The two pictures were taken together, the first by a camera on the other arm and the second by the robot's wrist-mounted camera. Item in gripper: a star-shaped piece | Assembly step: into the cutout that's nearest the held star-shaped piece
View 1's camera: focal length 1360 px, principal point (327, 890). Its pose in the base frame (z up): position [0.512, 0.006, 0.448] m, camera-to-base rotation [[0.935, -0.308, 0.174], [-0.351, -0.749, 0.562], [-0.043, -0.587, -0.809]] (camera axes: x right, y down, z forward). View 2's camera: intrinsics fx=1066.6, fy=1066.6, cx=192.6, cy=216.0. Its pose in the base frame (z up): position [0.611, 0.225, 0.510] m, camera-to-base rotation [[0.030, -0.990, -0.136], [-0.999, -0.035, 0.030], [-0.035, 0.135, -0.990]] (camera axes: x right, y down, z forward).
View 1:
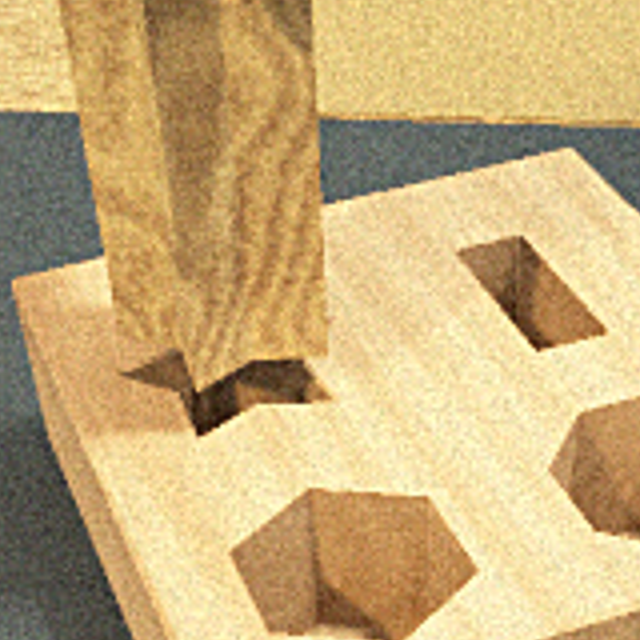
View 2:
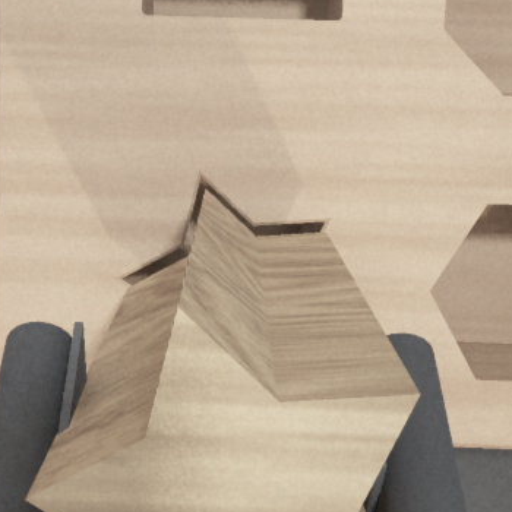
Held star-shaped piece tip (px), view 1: (233, 325)
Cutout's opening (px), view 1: (236, 364)
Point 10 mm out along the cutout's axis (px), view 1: (230, 314)
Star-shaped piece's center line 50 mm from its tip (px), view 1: (199, 14)
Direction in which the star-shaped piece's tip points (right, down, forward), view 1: [0.04, 0.59, 0.81]
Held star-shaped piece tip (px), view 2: (235, 291)
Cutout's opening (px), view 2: (232, 283)
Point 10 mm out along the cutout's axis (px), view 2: (232, 294)
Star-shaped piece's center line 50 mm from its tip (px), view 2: (236, 363)
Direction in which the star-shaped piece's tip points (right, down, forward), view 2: [0.04, -0.13, 0.99]
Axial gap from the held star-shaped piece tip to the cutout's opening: 8 mm
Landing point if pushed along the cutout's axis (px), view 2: (235, 283)
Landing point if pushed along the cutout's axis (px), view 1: (237, 366)
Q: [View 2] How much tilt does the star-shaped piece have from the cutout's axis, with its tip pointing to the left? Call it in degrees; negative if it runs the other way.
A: 0
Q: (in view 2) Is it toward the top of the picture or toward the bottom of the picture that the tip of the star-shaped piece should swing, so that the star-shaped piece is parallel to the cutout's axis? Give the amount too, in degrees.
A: 0°
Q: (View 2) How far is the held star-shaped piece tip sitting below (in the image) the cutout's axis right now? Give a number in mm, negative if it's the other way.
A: 0
